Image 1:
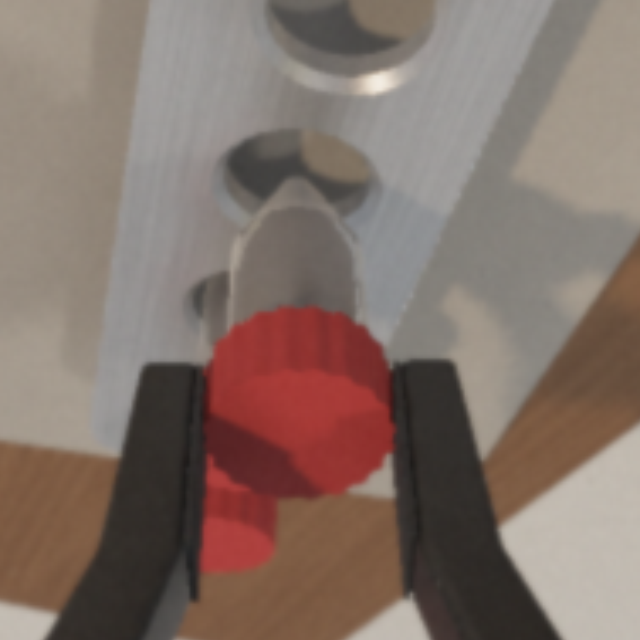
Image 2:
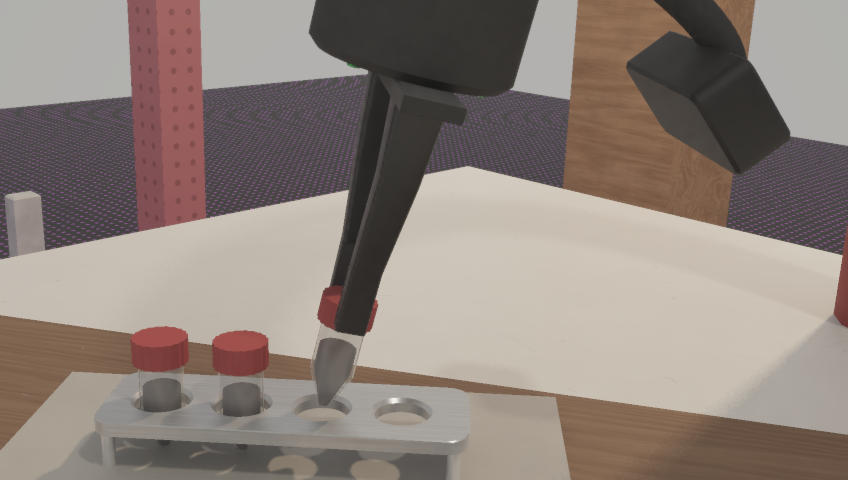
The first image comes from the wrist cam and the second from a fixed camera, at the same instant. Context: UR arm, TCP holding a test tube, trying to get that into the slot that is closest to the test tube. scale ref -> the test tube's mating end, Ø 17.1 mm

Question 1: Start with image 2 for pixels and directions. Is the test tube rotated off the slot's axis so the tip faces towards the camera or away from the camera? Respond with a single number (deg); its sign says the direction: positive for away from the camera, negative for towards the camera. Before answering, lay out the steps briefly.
If it were straight, the test tube would be seen about 64° from end-on
It's seen about 62° from end-on
Its back end leans 64 - 62 = 2° towards the camera, so its tip points away from the camera
Final answer: 2

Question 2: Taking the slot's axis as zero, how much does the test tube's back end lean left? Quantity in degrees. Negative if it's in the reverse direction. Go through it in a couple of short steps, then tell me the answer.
Tip at (322, 405)
30 mm back along its center line: (340, 337)
If it were straight, that would be at (323, 333)
The difference has a component of 17.2 px right
At about 2.64 px/mm, that's 17.2 / 2.64 = 6.5 mm
Its back end leans asin(6.5 / 30) = 13° that way, so its tip points left
Final answer: -13

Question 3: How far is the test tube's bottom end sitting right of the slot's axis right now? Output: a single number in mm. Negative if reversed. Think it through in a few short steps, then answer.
Tip at (322, 405), slot at (321, 407)
Gap along the axis ≈ 0.6 mm
Pushed straight in, it lands at (322, 406)
Its miss has a component of 1.4 px right
Scale that way ≈ 2.58 px/mm
Offset = 1.4 / 2.58 = 0.5 mm
Final answer: 0.5
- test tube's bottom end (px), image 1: (296, 189)
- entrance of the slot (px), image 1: (296, 188)
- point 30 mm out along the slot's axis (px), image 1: (283, 367)
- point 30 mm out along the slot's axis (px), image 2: (322, 335)
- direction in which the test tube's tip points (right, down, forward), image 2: [-0.26, 0.92, 0.31]
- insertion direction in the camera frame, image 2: [-0.04, 0.96, 0.29]
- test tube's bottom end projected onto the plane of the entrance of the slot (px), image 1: (296, 186)
